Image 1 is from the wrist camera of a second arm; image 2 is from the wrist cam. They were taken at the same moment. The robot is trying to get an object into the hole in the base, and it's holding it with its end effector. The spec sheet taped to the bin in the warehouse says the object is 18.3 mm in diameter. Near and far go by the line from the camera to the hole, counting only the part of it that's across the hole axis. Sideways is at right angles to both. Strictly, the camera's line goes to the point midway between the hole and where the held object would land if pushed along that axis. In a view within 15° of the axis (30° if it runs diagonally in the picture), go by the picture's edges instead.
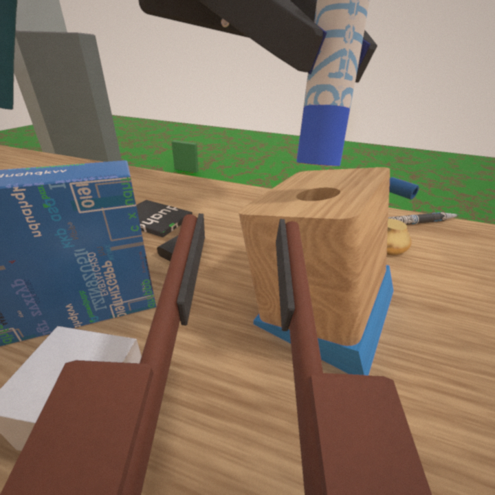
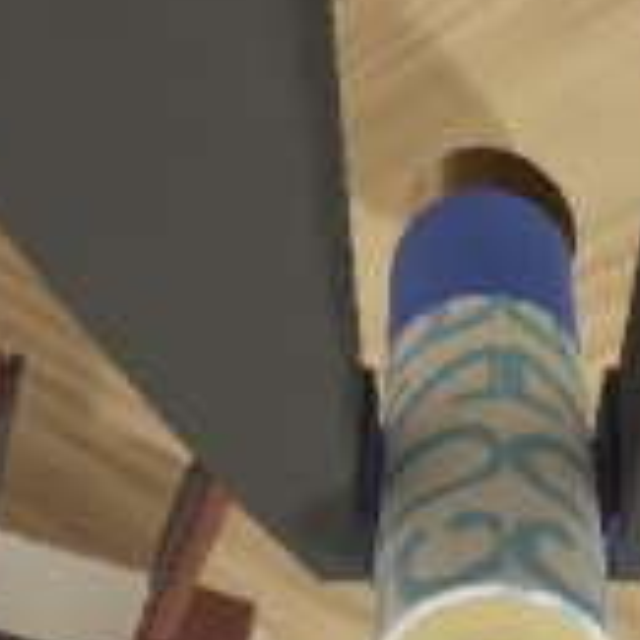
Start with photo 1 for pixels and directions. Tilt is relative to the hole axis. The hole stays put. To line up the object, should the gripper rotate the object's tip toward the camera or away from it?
Rotate the tip 9° away from the camera.

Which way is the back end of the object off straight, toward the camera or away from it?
Away from the camera, by 9°.

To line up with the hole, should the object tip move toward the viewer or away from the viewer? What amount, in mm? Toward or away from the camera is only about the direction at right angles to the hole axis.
2.5 mm toward

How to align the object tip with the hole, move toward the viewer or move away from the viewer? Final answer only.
toward

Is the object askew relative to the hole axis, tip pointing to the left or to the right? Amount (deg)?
13 degrees left

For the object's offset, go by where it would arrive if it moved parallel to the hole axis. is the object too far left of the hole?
no

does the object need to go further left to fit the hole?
yes
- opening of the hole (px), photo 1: [317, 193]
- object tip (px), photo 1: [317, 164]
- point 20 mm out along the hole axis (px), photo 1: [314, 146]
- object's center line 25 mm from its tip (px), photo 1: [327, 99]
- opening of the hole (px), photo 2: [490, 232]
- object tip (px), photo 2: [480, 274]
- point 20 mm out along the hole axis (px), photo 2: [439, 323]
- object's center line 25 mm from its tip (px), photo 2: [484, 403]
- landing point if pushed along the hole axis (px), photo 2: [510, 221]
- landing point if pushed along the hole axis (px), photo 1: [319, 192]

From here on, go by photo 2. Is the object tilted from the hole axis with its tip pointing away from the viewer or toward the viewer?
away
